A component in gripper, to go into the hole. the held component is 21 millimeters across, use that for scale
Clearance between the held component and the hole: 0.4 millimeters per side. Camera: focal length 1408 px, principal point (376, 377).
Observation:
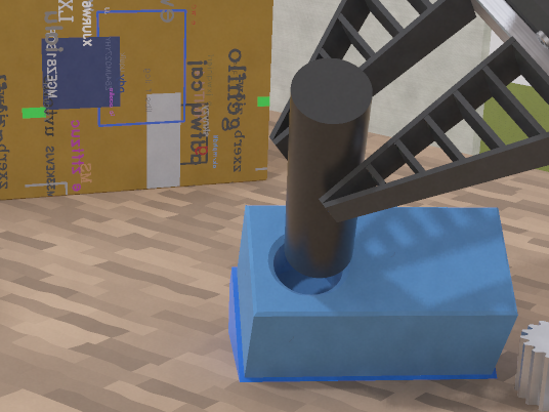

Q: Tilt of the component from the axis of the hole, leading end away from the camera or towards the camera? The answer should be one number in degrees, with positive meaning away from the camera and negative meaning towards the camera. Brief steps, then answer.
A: Leading end at (318, 248)
50 mm back along its center line: (326, 150)
If it were straight, that would be at (341, 141)
The difference has a component of 11.3 px towards the camera
At about 2.83 px/mm, that's 11.3 / 2.83 = 4.0 mm
Its tail end leans asin(4.0 / 50) = 5° that way, so its leading end points away from the camera
Final answer: 5
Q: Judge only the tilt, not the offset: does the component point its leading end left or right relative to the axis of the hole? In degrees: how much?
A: right, 4°
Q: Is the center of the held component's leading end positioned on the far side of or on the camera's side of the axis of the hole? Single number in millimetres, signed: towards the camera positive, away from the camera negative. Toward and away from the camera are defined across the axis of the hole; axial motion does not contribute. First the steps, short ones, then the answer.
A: Leading end at (318, 248), hole at (309, 262)
Gap along the axis ≈ 8.4 mm
Pushed straight in, it lands at (315, 264)
Its miss has a component of 0.6 px towards the camera
Scale that way ≈ 2.65 px/mm
Offset = 0.6 / 2.65 = 0.2 mm
Final answer: 0.2
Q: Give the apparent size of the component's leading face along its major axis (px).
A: 69 px
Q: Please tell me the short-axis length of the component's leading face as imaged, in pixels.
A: 59 px
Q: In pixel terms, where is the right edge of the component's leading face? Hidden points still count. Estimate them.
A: (352, 254)
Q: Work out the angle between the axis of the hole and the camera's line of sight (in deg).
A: 36°
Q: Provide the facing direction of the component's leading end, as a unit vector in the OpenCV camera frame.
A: [-0.08, 0.45, 0.89]
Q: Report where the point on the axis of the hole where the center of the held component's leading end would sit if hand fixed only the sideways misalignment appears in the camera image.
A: (312, 246)
